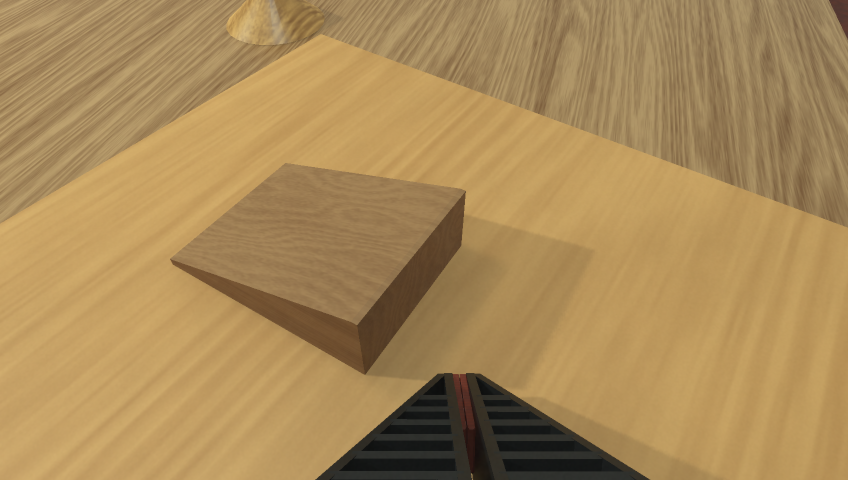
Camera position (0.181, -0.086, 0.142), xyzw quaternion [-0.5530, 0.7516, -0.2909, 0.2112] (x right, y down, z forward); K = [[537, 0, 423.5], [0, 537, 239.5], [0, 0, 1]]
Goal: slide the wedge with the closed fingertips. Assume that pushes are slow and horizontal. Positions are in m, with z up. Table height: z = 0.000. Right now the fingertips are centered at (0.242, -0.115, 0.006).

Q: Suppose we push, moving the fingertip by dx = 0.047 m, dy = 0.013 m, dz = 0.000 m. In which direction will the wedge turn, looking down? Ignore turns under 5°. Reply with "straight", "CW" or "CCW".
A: straight
